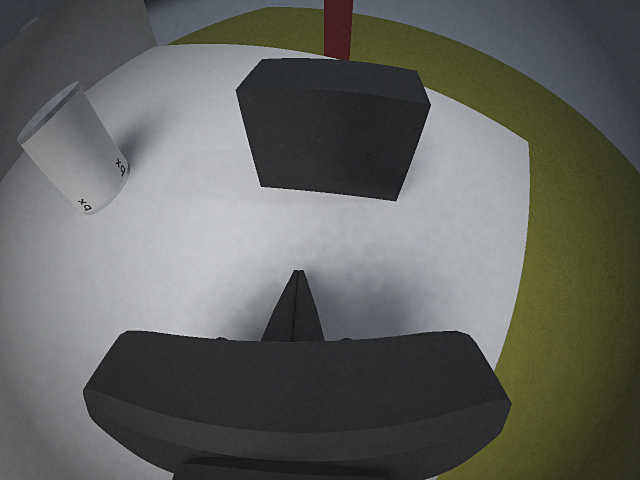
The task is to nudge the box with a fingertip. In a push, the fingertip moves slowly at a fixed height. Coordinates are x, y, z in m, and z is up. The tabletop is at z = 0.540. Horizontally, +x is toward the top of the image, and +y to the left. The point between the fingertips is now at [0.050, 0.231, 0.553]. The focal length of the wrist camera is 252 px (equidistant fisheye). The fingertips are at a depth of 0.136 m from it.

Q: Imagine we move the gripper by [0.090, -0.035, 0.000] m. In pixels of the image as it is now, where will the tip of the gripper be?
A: [351, 160]

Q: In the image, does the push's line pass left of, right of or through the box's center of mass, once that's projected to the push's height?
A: Right of it

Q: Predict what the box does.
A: It slides, and turns counterclockwise by about 25° (seen from above).

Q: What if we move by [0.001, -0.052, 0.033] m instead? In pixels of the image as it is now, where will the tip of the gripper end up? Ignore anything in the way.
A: [409, 245]

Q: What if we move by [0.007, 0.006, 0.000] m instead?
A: [288, 263]

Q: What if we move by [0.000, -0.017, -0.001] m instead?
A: [329, 276]
